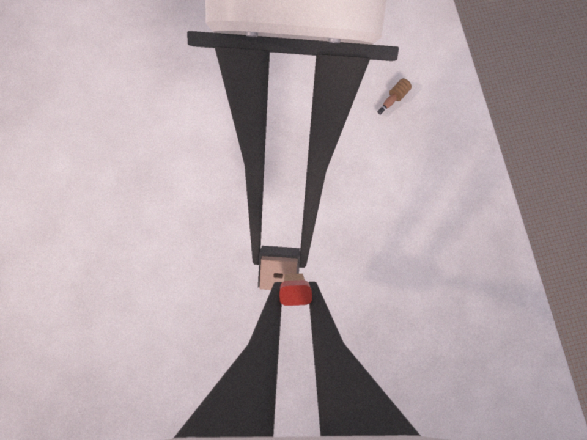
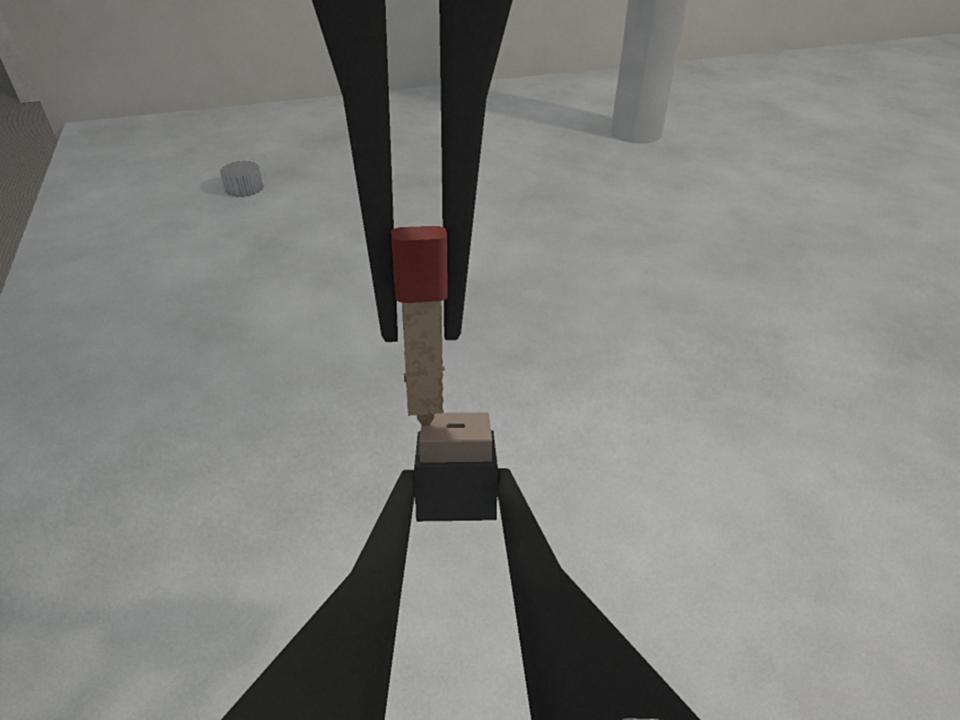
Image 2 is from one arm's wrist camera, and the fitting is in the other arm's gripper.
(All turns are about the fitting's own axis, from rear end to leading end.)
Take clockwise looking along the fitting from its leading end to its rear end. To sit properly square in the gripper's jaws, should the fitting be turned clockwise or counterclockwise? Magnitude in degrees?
counterclockwise, 2°
